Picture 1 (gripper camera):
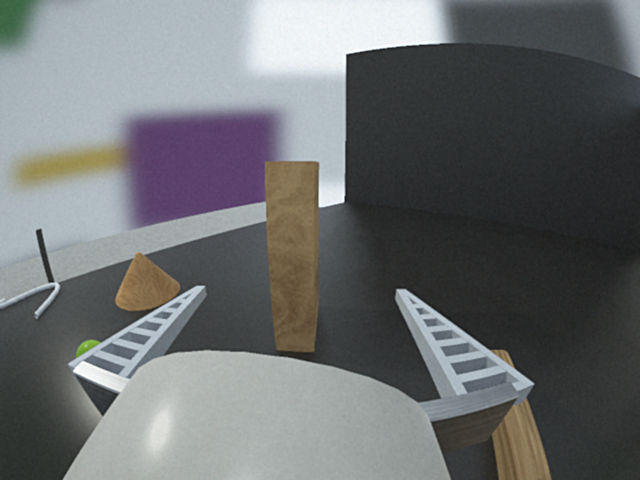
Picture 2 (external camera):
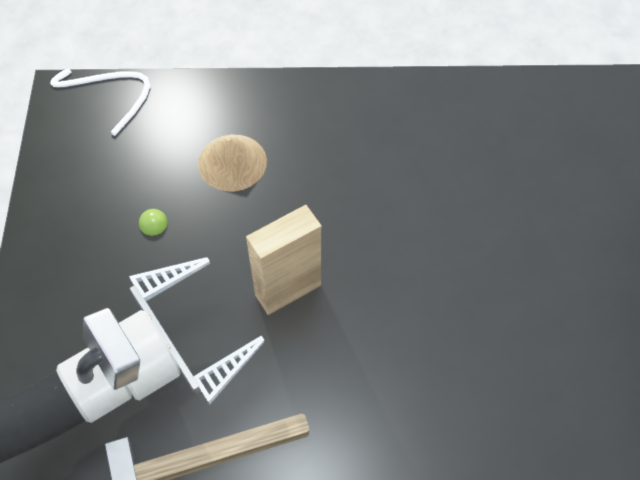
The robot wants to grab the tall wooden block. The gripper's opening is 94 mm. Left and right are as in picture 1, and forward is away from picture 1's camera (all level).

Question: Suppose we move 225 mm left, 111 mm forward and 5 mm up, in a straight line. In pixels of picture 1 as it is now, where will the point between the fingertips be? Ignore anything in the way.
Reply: (111, 229)

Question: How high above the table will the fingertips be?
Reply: 66 mm

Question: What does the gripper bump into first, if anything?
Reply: The tall wooden block
